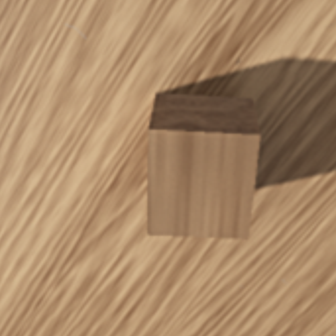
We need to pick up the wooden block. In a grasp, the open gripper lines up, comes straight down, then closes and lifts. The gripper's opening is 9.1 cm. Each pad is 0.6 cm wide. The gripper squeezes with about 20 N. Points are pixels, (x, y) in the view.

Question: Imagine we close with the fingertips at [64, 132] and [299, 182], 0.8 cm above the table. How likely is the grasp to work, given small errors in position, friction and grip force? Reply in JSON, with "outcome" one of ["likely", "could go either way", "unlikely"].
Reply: {"outcome": "likely"}
